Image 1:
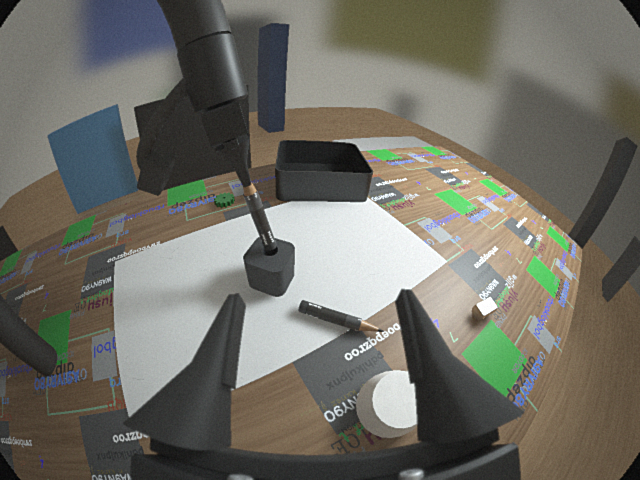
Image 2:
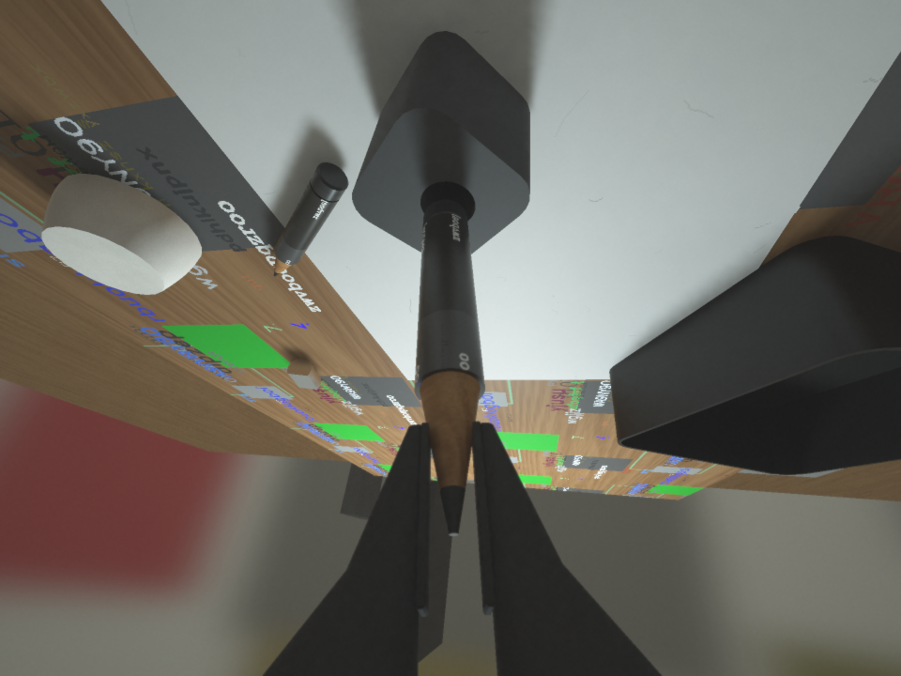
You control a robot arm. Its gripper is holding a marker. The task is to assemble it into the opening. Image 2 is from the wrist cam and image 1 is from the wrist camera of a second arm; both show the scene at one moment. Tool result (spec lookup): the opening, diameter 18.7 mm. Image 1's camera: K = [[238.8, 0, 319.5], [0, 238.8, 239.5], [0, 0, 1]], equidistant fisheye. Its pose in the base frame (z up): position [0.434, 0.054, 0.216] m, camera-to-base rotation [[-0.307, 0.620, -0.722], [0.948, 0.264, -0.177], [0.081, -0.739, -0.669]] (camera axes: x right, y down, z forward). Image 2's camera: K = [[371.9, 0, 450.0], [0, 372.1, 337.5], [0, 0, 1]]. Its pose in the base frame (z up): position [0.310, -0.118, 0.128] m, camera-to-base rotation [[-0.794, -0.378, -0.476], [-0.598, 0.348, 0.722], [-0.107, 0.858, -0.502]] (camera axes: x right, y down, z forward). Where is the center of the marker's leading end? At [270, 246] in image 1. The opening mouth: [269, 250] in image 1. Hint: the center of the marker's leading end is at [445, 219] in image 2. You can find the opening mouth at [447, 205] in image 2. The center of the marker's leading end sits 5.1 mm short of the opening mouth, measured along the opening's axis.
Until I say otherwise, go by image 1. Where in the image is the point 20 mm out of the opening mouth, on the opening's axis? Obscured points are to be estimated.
[268, 236]

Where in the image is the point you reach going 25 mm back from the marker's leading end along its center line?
[263, 228]

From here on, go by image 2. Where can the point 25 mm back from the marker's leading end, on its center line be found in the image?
[446, 263]

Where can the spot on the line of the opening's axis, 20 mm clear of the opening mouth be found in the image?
[440, 249]

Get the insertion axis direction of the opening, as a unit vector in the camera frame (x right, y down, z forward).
[0.11, -0.86, 0.50]

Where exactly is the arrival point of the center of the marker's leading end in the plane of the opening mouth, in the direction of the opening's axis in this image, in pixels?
[447, 208]

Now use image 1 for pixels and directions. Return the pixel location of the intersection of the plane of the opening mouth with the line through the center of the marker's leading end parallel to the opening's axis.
[271, 250]

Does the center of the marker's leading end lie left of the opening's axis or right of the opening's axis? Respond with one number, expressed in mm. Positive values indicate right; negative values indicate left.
+1

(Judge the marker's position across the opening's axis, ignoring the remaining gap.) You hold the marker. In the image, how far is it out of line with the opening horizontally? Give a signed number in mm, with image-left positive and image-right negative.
-1 mm

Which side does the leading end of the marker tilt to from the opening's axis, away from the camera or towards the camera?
towards

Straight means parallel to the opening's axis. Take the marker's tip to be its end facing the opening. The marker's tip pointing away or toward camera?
toward

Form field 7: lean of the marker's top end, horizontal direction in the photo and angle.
Left, 14°

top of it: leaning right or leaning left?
left

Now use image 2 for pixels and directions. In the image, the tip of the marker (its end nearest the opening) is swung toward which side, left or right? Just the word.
left

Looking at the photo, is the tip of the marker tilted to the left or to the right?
To the left.
